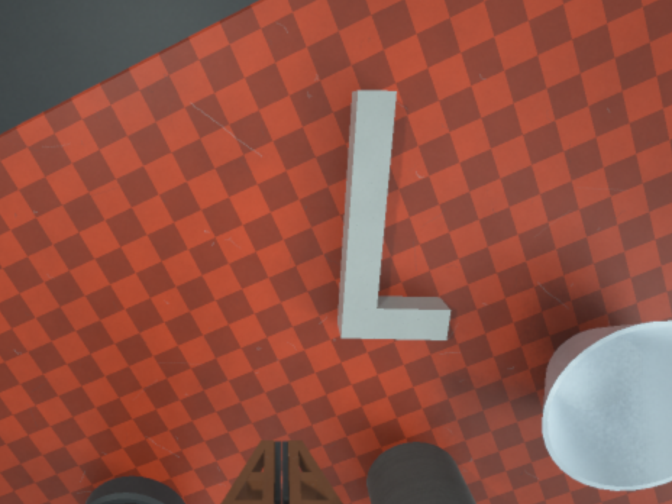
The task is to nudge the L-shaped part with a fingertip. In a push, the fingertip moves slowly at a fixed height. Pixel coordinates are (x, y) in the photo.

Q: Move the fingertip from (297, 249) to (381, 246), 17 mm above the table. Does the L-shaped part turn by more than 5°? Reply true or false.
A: false
